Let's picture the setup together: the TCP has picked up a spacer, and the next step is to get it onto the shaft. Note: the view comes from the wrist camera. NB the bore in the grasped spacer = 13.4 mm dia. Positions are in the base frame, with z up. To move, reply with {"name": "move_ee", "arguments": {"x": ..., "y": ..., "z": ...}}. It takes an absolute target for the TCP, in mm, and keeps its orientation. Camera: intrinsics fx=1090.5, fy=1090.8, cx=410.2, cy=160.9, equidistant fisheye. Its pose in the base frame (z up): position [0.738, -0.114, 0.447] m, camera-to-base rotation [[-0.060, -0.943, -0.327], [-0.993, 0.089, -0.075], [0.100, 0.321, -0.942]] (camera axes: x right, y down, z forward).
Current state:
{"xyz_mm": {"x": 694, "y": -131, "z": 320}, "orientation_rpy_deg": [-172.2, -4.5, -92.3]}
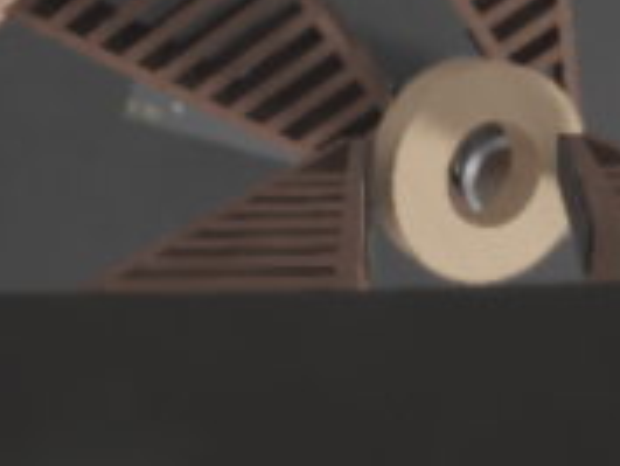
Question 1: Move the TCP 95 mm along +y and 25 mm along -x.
{"name": "move_ee", "arguments": {"x": 669, "y": -36, "z": 320}}
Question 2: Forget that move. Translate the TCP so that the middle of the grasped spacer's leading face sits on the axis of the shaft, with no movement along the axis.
{"name": "move_ee", "arguments": {"x": 689, "y": -137, "z": 321}}
